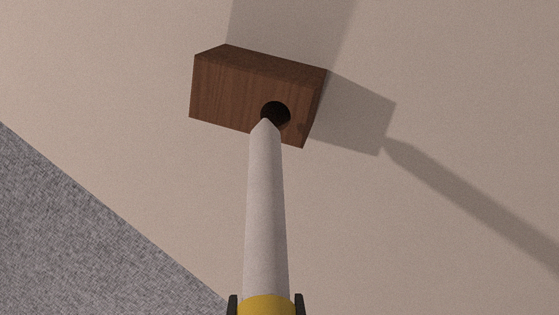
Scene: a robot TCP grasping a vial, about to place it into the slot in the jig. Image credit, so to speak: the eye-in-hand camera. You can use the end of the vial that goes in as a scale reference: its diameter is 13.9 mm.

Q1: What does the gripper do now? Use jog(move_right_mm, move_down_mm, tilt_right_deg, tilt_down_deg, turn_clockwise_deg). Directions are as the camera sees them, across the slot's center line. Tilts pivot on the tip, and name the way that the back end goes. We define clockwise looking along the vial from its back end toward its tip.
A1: jog(1.5, 2.3, -14, -16, 0)
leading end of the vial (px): x=265, y=120
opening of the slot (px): x=275, y=116
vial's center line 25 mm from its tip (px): x=265, y=154
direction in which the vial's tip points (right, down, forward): [-0.03, -0.64, 0.77]
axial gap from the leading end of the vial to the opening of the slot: 15.1 mm
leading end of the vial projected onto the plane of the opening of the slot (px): x=272, y=111
